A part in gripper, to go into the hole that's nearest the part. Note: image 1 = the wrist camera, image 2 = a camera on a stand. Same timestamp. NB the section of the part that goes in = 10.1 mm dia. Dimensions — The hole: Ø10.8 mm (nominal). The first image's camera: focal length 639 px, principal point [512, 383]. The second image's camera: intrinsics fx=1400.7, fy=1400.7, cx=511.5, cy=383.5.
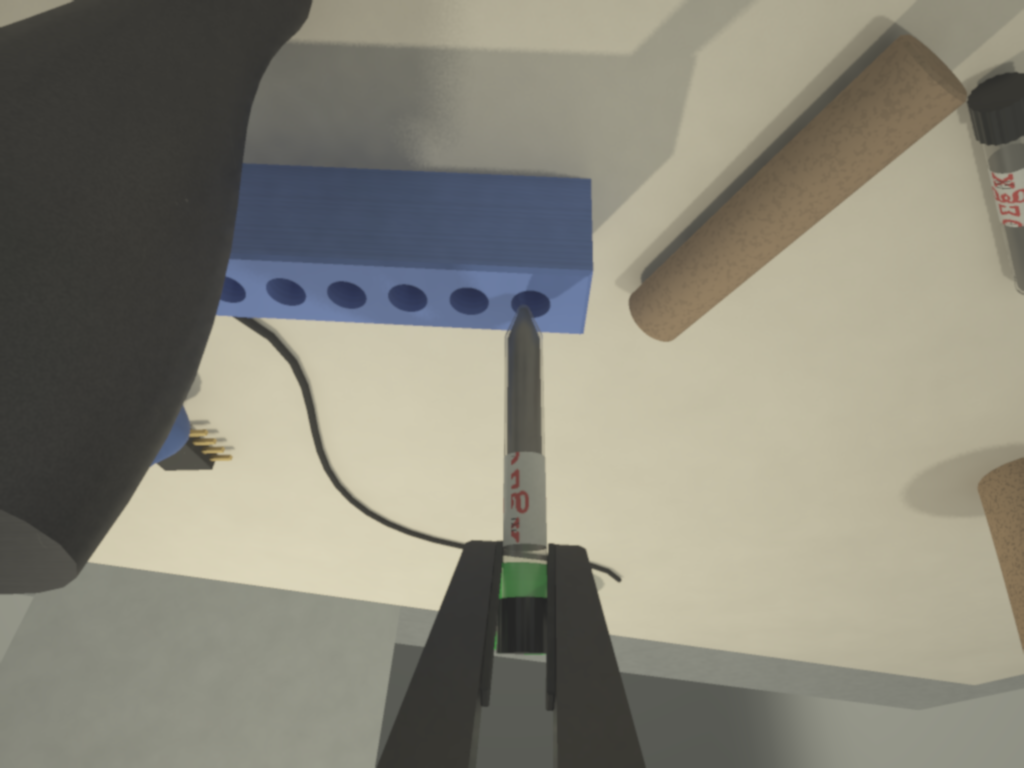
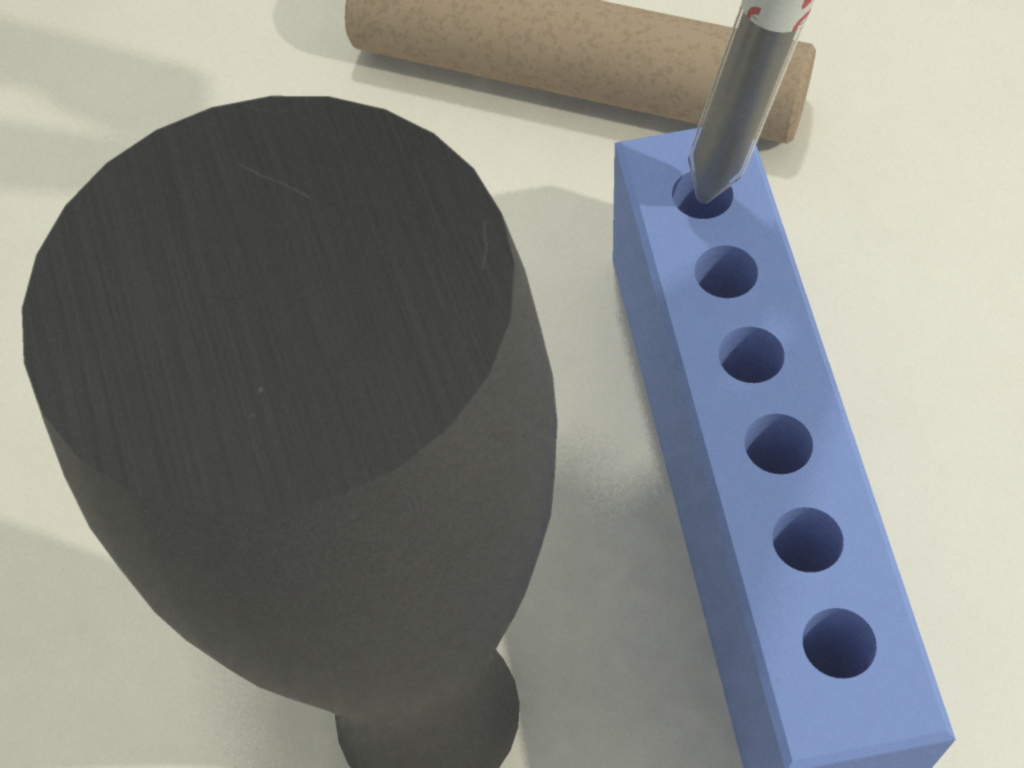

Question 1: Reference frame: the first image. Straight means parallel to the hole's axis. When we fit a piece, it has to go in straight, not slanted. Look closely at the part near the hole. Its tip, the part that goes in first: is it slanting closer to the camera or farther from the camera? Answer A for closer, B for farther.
A

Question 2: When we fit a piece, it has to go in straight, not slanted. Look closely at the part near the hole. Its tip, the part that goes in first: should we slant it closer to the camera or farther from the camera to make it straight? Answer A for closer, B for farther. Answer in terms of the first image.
B

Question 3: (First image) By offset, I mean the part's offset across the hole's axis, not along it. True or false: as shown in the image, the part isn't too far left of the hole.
False

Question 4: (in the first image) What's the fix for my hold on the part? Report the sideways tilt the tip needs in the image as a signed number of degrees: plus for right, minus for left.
3°

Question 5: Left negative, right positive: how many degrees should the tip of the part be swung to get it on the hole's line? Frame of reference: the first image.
3°

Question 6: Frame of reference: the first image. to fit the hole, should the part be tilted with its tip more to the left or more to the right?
right
